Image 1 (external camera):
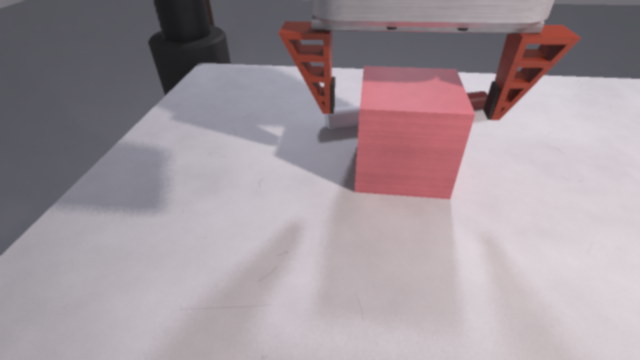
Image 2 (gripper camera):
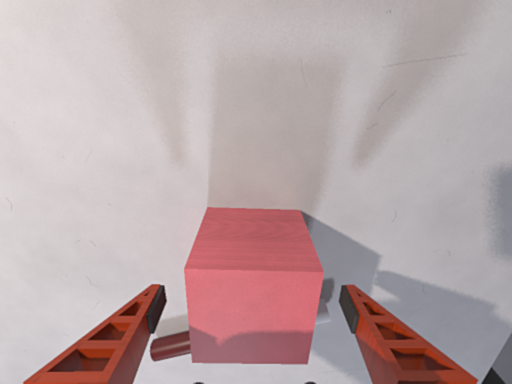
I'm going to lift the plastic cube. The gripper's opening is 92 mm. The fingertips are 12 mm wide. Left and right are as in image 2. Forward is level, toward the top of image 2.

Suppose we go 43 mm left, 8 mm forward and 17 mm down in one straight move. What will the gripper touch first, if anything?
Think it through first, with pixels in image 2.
Path of the gripper's tip: (253, 292) to (178, 260)
Height above the table: 45 mm to 28 mm
After 18 mm, a finger hits the plastic cube at (308, 272).
Answer: The plastic cube
